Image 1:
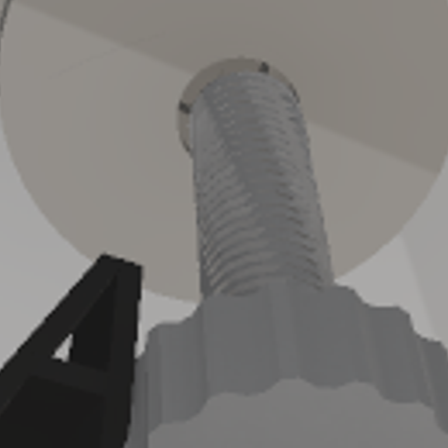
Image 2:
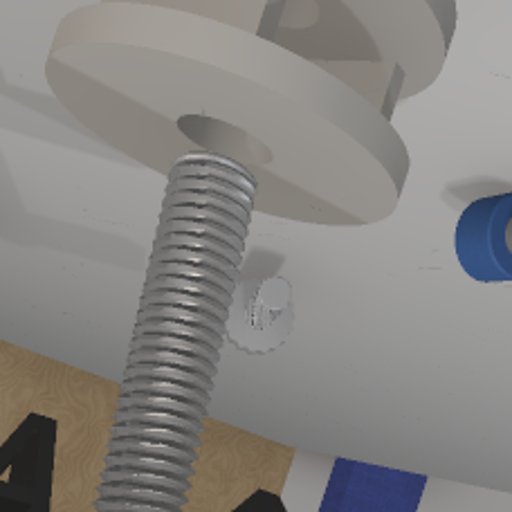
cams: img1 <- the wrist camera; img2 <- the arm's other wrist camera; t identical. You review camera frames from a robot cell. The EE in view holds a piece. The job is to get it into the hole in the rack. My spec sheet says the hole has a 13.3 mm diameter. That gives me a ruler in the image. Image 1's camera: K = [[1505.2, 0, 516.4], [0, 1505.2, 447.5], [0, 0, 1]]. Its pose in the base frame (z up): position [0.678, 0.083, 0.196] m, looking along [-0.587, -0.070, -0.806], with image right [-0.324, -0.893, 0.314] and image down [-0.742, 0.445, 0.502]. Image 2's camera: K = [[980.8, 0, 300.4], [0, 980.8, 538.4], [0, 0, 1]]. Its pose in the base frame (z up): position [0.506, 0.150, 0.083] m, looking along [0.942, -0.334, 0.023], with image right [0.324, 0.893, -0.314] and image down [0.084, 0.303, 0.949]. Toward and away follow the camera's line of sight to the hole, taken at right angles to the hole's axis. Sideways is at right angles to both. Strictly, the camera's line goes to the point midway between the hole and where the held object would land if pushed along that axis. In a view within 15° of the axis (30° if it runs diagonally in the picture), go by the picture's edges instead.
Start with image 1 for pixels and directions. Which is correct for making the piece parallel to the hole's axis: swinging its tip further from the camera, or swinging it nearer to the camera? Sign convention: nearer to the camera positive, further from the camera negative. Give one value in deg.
-6

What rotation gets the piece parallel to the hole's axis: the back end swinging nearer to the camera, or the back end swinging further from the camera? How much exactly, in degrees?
nearer, 6°

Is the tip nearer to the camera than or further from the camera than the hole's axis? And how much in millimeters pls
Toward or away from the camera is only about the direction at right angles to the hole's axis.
nearer, 1.1 mm

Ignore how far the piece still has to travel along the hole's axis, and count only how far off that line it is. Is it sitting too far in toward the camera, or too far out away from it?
Too far in toward the camera

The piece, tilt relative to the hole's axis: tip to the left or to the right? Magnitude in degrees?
right, 10°

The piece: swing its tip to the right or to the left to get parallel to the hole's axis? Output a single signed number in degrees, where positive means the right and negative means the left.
-10
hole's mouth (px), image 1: [240, 119]
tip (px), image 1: [246, 120]
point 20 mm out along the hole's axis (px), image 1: [274, 187]
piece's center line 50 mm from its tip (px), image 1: [286, 429]
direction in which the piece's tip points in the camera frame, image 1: [-0.20, -0.65, 0.74]
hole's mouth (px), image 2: [225, 140]
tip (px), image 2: [215, 174]
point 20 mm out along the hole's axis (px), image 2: [177, 286]
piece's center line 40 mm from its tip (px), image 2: [149, 465]
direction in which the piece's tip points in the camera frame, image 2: [0.20, -0.97, 0.14]
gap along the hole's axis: 4.2 mm
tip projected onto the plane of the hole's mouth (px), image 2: [225, 143]
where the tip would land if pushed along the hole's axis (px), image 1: [240, 107]

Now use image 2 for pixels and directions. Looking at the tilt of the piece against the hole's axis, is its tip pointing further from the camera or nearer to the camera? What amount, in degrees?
further, 11°

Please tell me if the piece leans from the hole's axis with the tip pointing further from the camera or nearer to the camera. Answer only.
further
